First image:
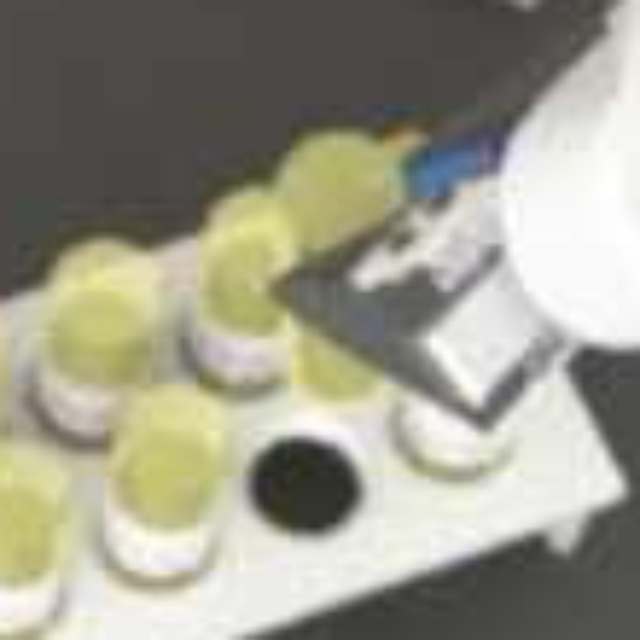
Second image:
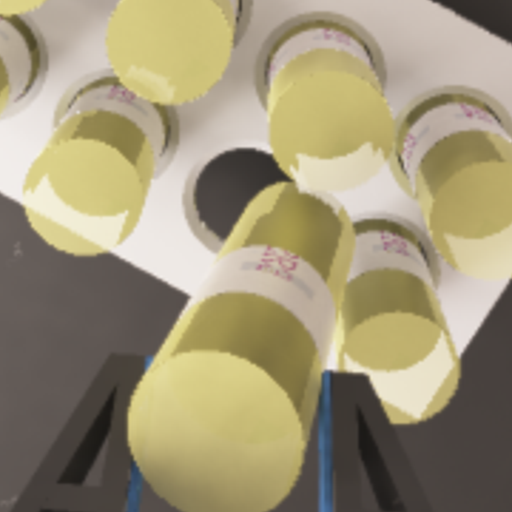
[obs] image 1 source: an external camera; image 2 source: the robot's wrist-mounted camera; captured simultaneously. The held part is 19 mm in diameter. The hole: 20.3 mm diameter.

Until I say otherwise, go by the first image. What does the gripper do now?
Tilt the held part's rear end 6° to the right and 7° away from the viewer, pivoting on its tip. Move the held part 10 mm toward the viewer. Then guide it straight in.
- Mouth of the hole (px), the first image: [306, 478]
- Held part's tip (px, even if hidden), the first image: [341, 360]
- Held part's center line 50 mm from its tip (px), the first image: [340, 236]
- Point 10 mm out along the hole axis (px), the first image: [314, 452]
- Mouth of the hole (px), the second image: [246, 201]
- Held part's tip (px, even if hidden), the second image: [297, 235]
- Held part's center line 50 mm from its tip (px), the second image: [241, 370]
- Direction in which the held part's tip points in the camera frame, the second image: [0.23, -0.11, 0.97]
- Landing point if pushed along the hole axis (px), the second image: [294, 184]
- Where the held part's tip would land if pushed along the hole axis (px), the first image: [321, 429]

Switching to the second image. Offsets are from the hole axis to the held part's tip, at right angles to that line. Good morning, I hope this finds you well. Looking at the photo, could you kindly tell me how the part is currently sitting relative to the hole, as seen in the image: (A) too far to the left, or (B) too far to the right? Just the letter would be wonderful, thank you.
B

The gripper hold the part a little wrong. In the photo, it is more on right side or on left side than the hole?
Right side
